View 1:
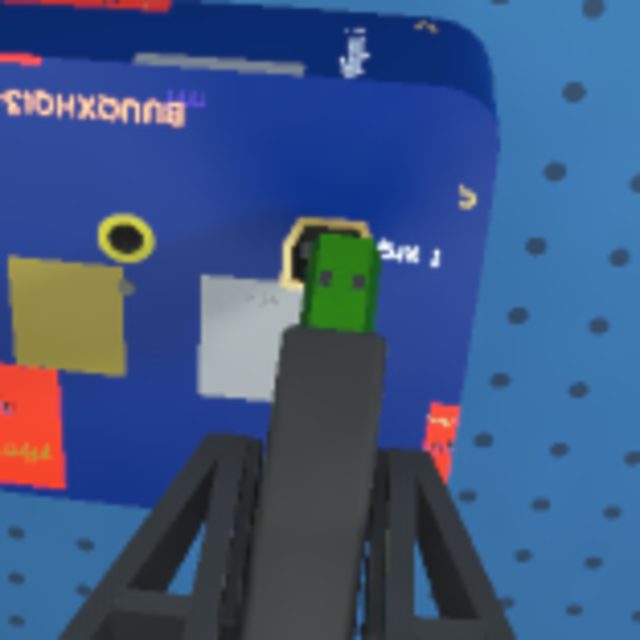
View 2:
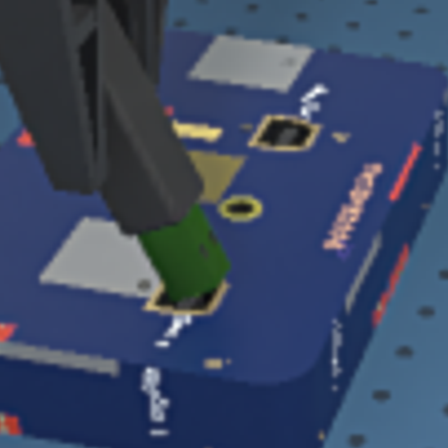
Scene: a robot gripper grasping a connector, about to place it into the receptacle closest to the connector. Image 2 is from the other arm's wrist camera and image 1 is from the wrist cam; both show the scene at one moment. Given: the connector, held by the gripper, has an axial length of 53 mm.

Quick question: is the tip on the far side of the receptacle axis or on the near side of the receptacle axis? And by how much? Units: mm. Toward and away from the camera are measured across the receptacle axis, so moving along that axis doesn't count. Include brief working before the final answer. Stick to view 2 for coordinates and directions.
View 2: tip at [204, 282], receptacle at [188, 293]
View 1: tip at [345, 251], receptacle at [329, 255]
Let g be the gap along the axis, d the offset away from view 2's camera, and s the offset to the right in view 2
s ≈ 2.3 mm
In view 2 it looks 1.3 mm out along the axis: 0.81 g + 0.59 d = 1.3
In view 1 it looks 1.7 mm across the axis (right is positive): -0.92 d - 0.39 s = 1.7
Solving: g = 3.7 mm, d = -2.8 mm
So: 2.8 mm to the near side

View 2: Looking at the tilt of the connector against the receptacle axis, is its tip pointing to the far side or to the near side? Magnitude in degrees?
12° to the near side

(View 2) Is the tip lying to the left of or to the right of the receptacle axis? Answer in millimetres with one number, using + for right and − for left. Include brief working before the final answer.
Tip at [204, 282], receptacle at [188, 293]
Gap along the axis ≈ 3.7 mm
Pushed straight in, it lands at [206, 303]
Its miss has a component of 16.5 px right
Scale that way ≈ 7.02 px/mm
Offset = 16.5 / 7.02 = 2.4 mm
So: 2.4

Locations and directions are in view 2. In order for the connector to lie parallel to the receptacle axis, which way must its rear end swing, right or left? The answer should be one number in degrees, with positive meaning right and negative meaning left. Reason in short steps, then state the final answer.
Tip at [204, 282]
20 mm back along its center line: [139, 163]
If it were straight, that would be at [195, 163]
The difference has a component of 56.2 px left
At about 7.44 px/mm, that's 56.2 / 7.44 = 7.6 mm
Its rear end leans asin(7.6 / 20) = 22° that way, so its tip points right
So: 22
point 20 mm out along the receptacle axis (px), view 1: [319, 367]
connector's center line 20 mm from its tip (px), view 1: [325, 419]
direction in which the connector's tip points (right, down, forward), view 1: [0.16, -0.81, 0.56]
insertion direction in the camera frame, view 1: [0.14, -0.50, 0.86]
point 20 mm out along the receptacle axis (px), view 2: [178, 176]
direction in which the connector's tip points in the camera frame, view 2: [0.37, 0.81, 0.46]
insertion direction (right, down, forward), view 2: [-0.04, 0.80, 0.60]
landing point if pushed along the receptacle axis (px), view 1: [347, 233]

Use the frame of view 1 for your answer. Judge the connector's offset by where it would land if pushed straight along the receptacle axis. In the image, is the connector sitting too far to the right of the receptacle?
Yes

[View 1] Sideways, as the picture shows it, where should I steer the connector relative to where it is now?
Further left
